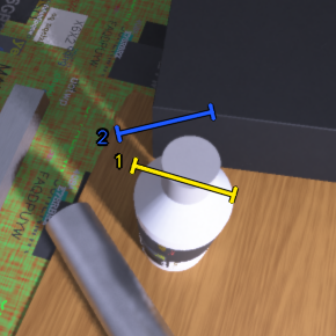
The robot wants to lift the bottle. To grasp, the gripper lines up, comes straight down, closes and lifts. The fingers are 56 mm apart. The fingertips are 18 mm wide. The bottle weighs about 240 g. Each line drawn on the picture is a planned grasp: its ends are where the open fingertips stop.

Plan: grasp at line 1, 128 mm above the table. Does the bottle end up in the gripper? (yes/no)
yes
